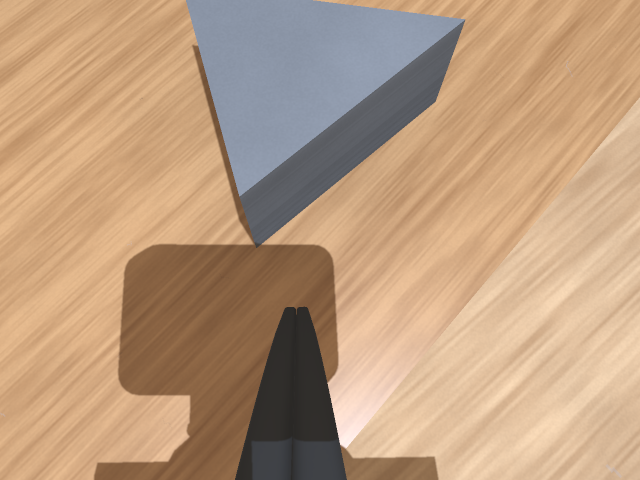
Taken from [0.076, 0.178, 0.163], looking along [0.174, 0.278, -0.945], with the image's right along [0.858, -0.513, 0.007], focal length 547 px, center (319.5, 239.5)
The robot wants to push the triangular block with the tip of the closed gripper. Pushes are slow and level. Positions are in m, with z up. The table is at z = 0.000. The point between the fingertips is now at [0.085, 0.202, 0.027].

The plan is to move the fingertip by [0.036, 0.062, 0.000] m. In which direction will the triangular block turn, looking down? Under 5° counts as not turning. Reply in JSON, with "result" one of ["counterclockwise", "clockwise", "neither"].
{"result": "clockwise"}

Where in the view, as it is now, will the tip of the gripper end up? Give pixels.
[296, 84]

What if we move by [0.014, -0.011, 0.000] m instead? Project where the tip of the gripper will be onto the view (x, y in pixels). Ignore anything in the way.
[367, 334]

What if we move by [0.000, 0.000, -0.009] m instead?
[298, 333]
